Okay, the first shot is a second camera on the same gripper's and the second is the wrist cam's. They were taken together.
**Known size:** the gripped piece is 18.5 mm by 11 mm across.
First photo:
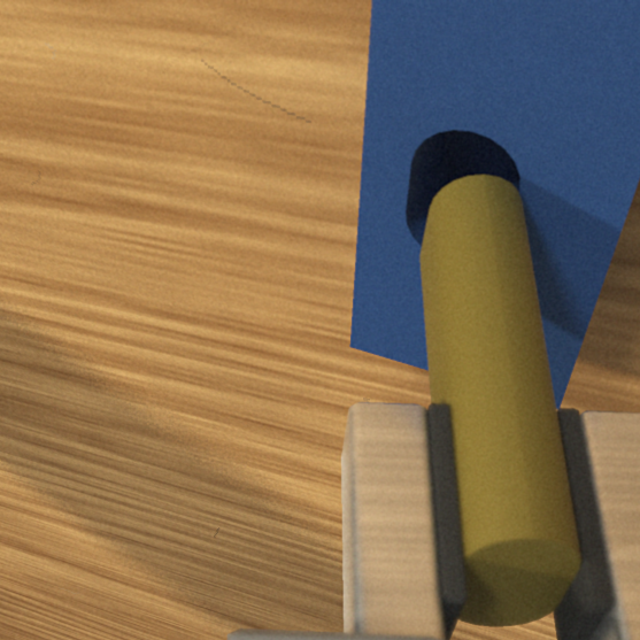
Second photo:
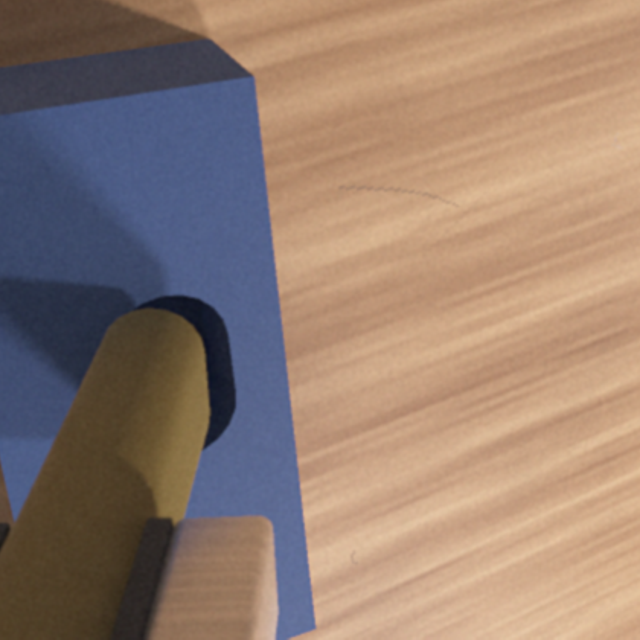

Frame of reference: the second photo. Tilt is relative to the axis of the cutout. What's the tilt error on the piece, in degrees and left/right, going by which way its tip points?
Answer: 21° right

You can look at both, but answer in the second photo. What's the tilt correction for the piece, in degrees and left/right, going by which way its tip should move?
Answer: 21° left

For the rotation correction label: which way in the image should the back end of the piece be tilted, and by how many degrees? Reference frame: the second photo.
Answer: Right, 21°

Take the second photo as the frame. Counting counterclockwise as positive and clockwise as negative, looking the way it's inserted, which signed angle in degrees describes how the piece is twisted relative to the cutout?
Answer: -3°

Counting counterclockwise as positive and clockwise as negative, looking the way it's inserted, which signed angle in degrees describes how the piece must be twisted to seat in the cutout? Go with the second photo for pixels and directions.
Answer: 3°

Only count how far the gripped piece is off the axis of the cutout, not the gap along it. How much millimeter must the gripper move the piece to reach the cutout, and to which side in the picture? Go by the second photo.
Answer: 2 mm to the right

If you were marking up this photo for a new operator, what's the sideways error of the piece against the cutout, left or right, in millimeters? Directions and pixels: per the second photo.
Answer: Left, 2 mm

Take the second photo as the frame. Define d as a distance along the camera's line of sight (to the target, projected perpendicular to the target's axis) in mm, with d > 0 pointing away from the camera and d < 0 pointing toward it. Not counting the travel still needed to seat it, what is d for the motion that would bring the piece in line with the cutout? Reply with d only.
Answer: 2
